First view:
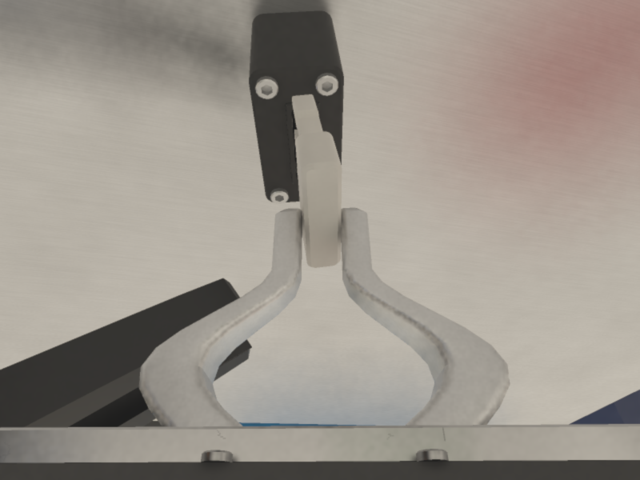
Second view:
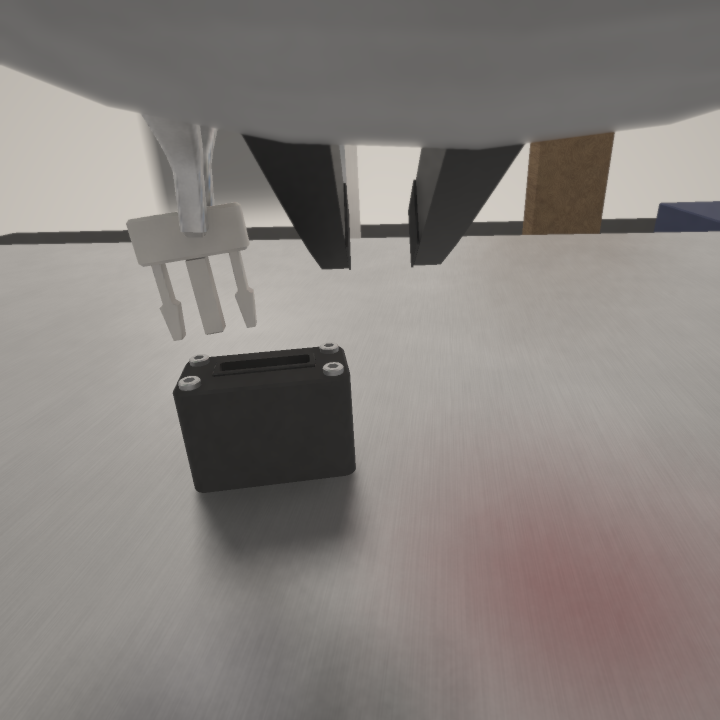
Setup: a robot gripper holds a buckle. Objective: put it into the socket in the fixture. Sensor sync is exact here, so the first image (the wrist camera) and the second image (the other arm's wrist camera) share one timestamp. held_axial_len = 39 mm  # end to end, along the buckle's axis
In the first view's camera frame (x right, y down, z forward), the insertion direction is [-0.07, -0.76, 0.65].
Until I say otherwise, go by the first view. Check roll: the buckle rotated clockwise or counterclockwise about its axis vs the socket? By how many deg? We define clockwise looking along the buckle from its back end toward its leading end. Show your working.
Across its leading end, its midline runs from (294, 137) to (314, 135)
Matched to the socket, that would run from (294, 137) to (314, 135)
So it's rolled about 0°
Final answer: 0°
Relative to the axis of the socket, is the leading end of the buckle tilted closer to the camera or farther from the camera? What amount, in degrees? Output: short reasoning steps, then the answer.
If it were straight, the buckle would be seen about 37° from end-on
It's seen about 32° from end-on
Its back end leans 37 - 32 = 5° closer to the camera, so its leading end points farther from the camera
Final answer: Farther, 5°
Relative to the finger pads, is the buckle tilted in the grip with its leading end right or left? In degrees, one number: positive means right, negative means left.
-8
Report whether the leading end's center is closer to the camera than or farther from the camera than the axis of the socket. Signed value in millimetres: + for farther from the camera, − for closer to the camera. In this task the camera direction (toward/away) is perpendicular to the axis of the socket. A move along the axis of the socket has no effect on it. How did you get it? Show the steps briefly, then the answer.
The first view: leading end at (304, 136), socket at (304, 147)
The second view: leading end at (216, 331), socket at (264, 362)
Let g be the gap along the axis, d the offset away from the first view's camera, and s the offset to the right in the first view
s ≈ 0.3 mm
In the first view it looks -3.2 mm out along the axis: 0.62 g + 0.78 d = -3.2
In the second view it looks 12.6 mm out along the axis: 0.92 g - 0.03 d + 0.4 s = 12.6
Solving: g = 13.1 mm, d = -14.5 mm
Final answer: -14.5
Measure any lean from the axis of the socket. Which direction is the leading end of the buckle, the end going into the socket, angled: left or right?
left
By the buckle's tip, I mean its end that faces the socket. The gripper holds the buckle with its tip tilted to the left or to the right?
The tip is tilted to the left.
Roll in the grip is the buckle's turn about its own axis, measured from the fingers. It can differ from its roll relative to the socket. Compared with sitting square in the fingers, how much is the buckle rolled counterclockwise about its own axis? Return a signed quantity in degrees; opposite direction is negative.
1
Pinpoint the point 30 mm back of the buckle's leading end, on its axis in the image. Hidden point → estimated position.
(318, 198)
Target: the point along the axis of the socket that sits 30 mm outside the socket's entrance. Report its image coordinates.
(309, 209)
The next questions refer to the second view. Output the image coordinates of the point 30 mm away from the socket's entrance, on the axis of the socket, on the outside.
(253, 278)
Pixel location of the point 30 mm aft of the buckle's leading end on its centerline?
(192, 240)
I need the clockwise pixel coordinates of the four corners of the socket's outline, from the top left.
(220, 362), (309, 354), (310, 362), (217, 371)
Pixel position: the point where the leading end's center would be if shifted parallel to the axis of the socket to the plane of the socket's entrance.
(222, 366)
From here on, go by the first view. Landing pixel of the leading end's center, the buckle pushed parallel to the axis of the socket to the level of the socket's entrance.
(302, 111)
